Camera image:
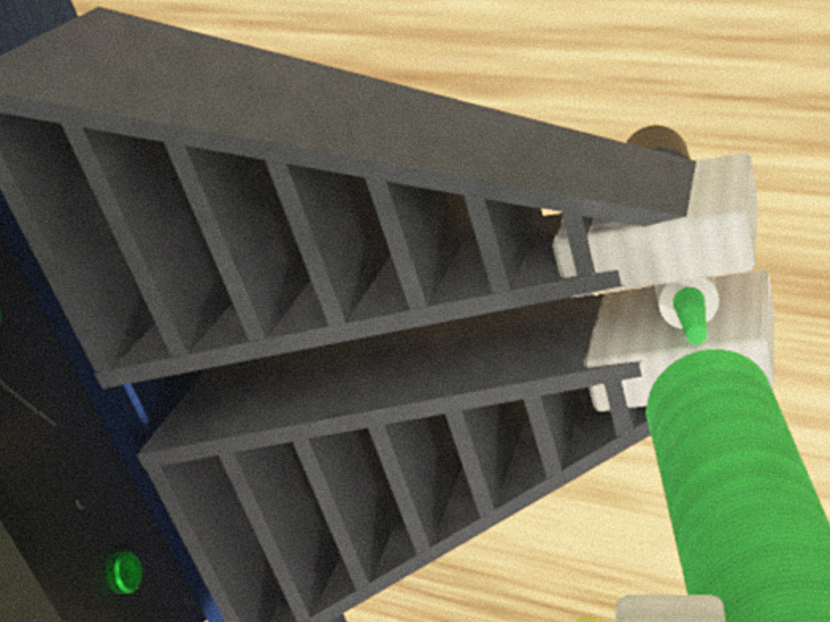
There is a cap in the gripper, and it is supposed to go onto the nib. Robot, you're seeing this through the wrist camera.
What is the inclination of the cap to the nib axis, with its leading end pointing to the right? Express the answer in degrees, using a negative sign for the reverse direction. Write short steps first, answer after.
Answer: Leading end at (709, 404)
30 mm back along its center line: (776, 611)
If it were straight, that would be at (756, 610)
The difference has a component of 18.6 px to the right
At about 14.29 px/mm, that's 18.6 / 14.29 = 1.3 mm
Its back end leans asin(1.3 / 30) = 2° that way, so its leading end points to the left
Final answer: -2
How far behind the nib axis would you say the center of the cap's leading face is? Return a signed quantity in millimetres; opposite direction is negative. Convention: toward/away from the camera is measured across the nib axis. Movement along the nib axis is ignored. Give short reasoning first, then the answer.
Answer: Leading end at (709, 404), nib at (696, 335)
Gap along the axis ≈ 11.9 mm
Pushed straight on, it lands at (695, 347)
Its miss has a component of 11.5 px away from the viewer
Scale that way ≈ 8.96 px/mm
Offset = 11.5 / 8.96 = 1.3 mm
Final answer: 1.3
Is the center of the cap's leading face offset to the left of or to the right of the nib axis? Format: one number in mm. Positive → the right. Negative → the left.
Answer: -0.4
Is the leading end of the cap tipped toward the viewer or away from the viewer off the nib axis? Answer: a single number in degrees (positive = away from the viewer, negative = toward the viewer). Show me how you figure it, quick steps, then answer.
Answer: If it were straight, the cap would be seen about 30° from end-on
It's seen about 31° from end-on
Its back end leans 31 - 30 = 1° away from the viewer, so its leading end points toward the viewer
Final answer: -1
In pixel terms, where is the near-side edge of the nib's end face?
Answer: (694, 326)
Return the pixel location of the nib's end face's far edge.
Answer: (699, 344)
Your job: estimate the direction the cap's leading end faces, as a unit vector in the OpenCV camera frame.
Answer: [-0.08, -0.54, 0.84]
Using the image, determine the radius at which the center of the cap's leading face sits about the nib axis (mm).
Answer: 1.3
